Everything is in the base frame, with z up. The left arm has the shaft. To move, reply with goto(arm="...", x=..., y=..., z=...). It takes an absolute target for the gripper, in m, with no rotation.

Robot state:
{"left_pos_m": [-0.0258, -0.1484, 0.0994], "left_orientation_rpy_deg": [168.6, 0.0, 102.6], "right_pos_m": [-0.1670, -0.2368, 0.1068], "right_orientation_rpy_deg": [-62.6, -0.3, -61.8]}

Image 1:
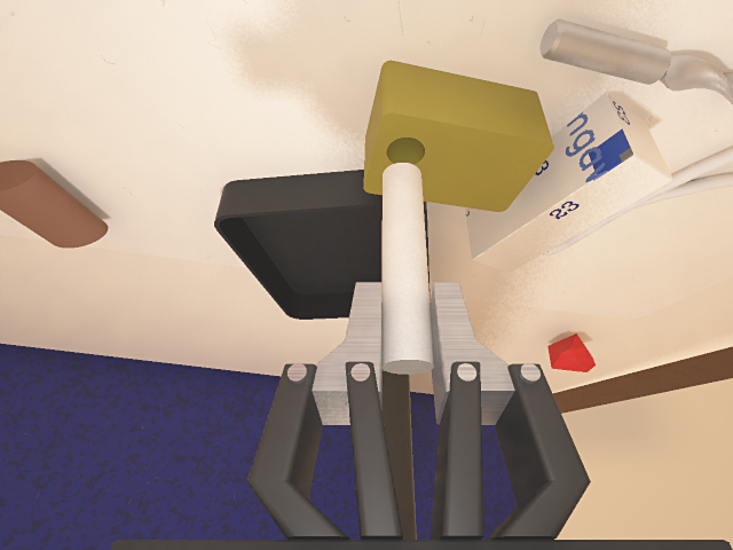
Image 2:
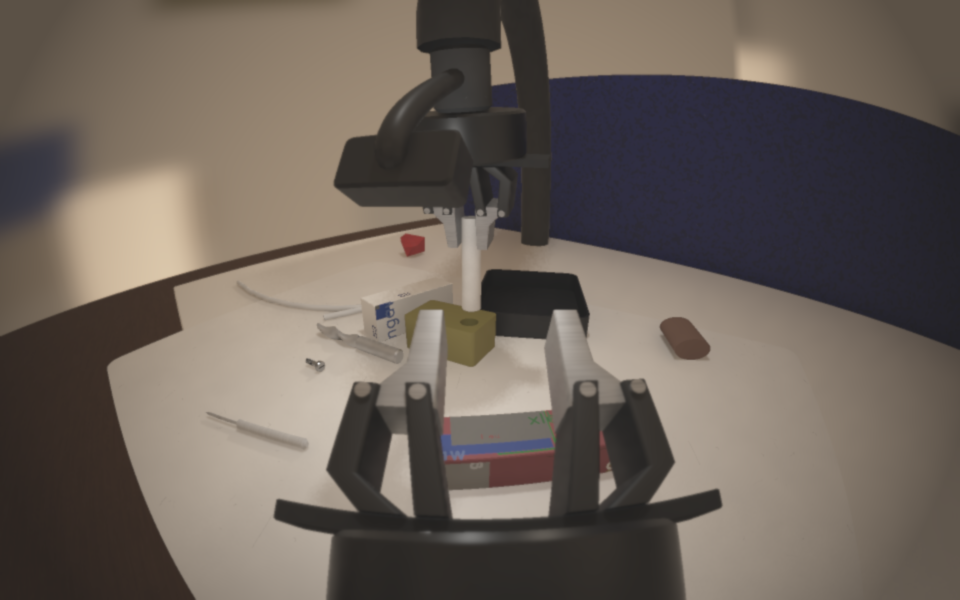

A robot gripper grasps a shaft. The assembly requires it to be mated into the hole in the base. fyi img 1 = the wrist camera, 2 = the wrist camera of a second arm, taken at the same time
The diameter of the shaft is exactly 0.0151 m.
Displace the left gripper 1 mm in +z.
goto(arm="left", x=-0.0258, y=-0.1484, z=0.1004)
